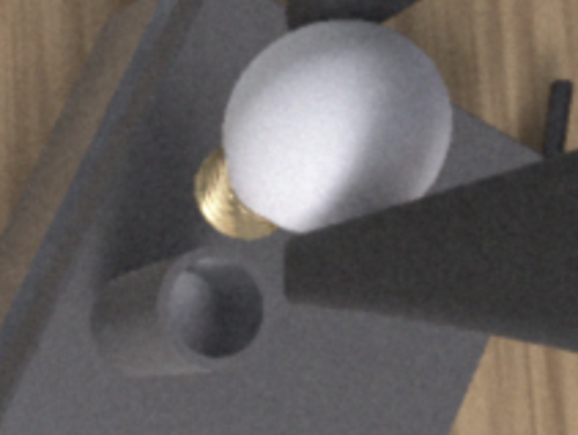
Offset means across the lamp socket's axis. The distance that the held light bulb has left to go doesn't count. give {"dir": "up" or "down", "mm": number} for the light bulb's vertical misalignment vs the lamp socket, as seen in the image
{"dir": "up", "mm": 12.6}
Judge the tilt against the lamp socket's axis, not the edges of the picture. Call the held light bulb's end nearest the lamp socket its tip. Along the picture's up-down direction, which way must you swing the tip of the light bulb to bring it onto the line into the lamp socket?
Upward
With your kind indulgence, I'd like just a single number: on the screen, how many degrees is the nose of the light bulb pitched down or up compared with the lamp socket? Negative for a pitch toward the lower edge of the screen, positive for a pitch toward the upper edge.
-4°
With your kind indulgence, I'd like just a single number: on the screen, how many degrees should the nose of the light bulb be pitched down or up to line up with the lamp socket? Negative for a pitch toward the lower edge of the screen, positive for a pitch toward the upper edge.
+4°
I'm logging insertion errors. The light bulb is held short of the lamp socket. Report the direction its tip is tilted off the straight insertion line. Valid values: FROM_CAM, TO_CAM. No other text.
FROM_CAM
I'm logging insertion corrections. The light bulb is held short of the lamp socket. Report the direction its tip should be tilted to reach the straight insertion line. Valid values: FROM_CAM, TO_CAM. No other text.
TO_CAM
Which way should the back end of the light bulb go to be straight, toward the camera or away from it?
Away from the camera, by 6°.
